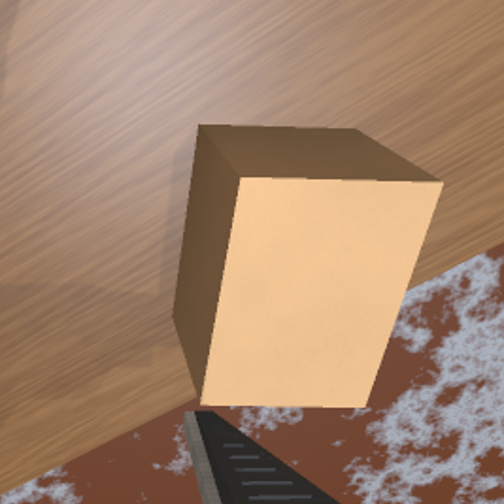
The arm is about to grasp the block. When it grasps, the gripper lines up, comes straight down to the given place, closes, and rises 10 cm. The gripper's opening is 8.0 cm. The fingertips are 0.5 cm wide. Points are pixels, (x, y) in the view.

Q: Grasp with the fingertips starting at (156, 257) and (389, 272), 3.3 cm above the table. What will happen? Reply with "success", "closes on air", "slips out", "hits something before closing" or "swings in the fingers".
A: success
